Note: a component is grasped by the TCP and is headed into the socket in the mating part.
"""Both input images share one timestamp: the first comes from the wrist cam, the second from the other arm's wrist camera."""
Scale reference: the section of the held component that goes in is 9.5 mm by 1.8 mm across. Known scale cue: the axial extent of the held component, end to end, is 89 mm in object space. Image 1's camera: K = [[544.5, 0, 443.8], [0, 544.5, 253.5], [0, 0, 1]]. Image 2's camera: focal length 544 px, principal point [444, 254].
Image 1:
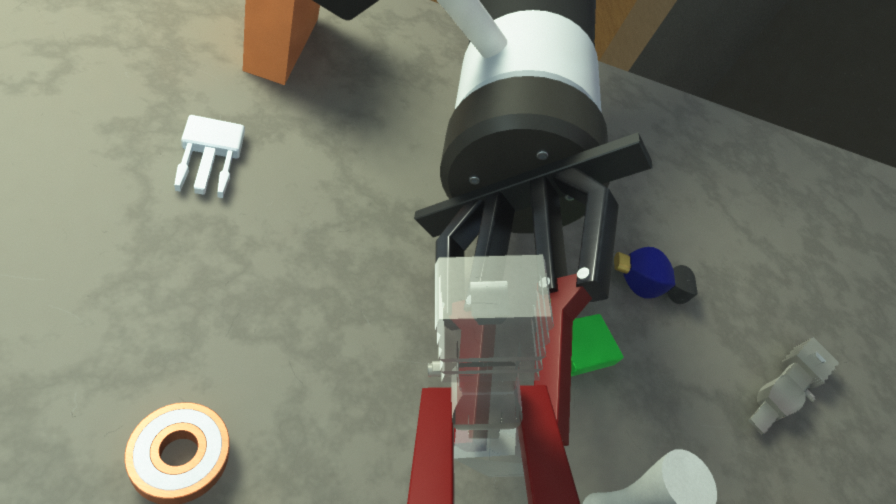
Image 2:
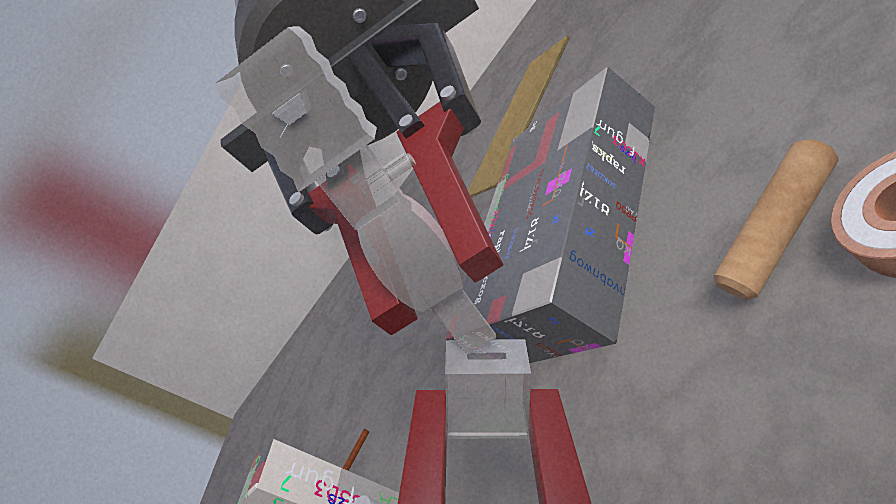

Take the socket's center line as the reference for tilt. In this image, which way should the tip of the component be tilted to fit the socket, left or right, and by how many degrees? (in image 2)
Left, 32 degrees
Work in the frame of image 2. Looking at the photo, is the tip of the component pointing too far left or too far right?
It's pointing too far right.
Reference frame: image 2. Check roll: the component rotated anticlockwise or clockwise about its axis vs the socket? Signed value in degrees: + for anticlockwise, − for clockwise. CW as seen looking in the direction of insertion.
+7
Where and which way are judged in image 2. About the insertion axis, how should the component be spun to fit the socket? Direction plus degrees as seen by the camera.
CW 7°
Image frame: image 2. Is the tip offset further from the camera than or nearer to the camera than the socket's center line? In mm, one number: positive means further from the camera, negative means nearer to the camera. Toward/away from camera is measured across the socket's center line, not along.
+2
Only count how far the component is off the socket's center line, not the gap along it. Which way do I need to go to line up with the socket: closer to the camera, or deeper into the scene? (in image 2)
Closer to the camera.
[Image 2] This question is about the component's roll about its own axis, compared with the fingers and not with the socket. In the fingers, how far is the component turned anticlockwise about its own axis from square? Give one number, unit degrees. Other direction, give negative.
0
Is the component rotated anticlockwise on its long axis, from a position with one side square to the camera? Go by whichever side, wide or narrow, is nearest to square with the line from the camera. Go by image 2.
no
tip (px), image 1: [483, 435]
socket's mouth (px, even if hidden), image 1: [484, 433]
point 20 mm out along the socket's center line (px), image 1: [449, 411]
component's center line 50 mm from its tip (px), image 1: [487, 372]
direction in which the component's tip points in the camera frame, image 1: [0.04, 0.57, 0.82]
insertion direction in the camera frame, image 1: [0.56, 0.53, 0.64]
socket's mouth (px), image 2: [486, 356]
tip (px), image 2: [481, 344]
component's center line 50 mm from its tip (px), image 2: [370, 199]
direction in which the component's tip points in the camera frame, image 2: [0.55, 0.75, 0.37]
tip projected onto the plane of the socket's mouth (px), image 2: [481, 352]
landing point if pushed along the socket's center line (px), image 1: [487, 438]
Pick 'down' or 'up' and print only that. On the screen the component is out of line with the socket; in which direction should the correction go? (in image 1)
up
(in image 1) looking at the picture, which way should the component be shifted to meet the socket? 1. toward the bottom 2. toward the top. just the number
2
